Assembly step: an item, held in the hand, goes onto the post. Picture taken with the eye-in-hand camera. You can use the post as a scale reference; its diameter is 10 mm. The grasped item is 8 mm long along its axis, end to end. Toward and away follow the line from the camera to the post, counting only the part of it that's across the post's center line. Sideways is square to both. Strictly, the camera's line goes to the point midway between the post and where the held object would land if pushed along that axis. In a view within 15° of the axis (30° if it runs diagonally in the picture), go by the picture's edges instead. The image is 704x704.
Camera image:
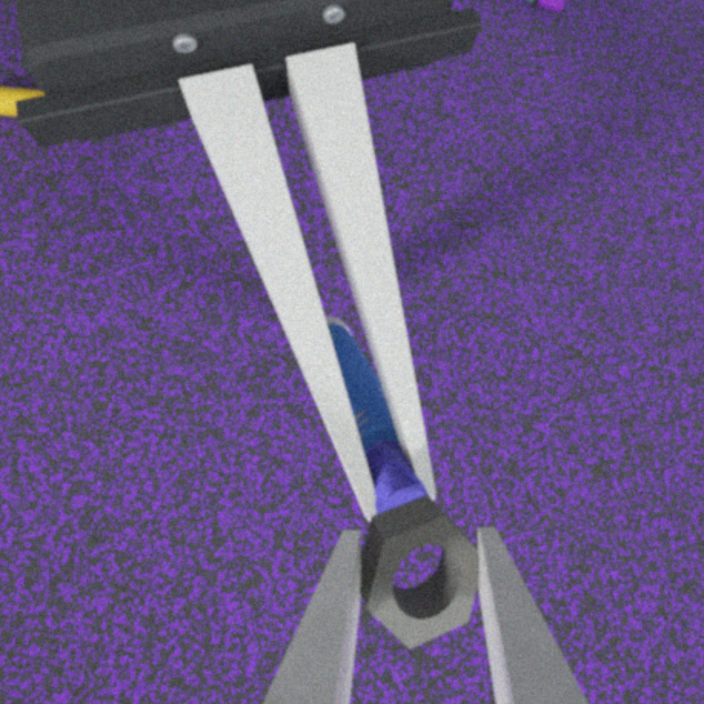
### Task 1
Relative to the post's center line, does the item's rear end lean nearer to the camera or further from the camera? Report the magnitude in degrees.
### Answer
Nearer, 2 degrees

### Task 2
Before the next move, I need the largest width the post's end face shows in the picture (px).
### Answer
58 px

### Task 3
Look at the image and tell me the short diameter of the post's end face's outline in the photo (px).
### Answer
50 px

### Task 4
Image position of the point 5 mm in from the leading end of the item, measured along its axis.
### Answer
(419, 569)

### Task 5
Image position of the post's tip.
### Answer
(408, 515)

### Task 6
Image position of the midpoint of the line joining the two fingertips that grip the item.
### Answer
(419, 556)

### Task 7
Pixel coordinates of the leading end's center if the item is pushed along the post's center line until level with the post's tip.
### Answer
(395, 517)

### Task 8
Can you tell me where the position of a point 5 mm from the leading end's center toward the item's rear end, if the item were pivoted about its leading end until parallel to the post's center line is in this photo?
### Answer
(418, 572)

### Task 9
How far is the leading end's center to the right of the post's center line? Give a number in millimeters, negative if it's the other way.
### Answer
-2.1

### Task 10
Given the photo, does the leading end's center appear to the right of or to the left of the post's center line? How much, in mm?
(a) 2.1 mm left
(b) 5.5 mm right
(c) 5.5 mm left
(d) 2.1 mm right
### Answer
a

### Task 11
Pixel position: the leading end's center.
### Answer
(410, 553)

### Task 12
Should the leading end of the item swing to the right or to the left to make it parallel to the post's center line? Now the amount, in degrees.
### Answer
Right, 4 degrees

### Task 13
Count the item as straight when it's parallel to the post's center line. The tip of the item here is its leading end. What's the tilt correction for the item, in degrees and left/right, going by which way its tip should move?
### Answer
4° right

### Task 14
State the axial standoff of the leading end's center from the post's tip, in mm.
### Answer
11.3 mm
